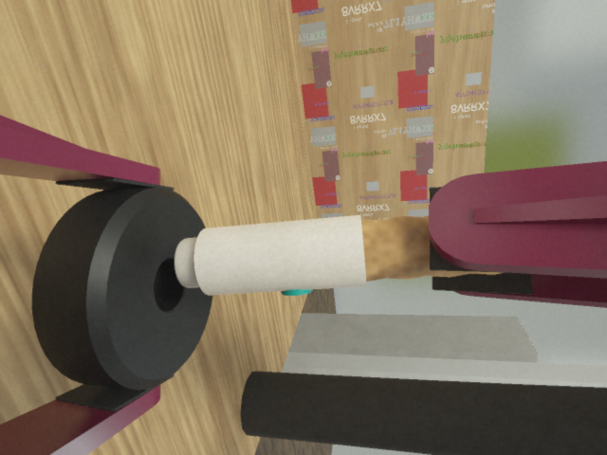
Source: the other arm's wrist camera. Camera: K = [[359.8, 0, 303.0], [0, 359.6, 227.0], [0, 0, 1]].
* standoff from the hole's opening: 7.4 mm
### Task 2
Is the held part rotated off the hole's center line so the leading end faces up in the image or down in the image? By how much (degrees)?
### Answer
down, 5°
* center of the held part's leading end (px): [186, 263]
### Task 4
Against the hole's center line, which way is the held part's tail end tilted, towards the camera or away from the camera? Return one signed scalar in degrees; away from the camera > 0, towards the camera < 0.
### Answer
+4
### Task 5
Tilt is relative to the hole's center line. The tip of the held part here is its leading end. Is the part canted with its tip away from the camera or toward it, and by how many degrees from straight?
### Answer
Tip toward the camera, 4°
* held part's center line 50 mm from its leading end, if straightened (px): [395, 266]
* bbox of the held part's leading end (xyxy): [174, 239, 196, 286]
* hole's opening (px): [171, 284]
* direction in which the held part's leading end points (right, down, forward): [-0.99, 0.08, 0.15]
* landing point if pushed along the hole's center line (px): [159, 262]
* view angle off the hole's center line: 57°
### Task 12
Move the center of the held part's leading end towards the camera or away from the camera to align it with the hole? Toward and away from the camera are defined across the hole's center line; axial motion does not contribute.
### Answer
away
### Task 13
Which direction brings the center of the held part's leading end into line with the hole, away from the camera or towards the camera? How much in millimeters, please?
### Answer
away, 5.7 mm
